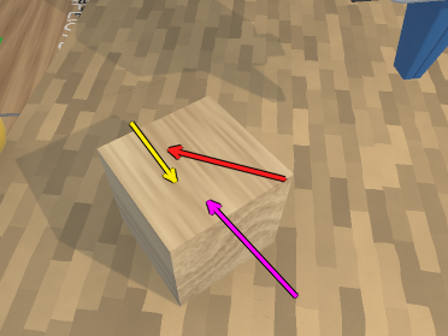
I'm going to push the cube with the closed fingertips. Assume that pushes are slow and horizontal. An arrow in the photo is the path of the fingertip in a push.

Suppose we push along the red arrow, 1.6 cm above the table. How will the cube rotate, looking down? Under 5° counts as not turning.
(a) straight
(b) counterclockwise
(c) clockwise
b
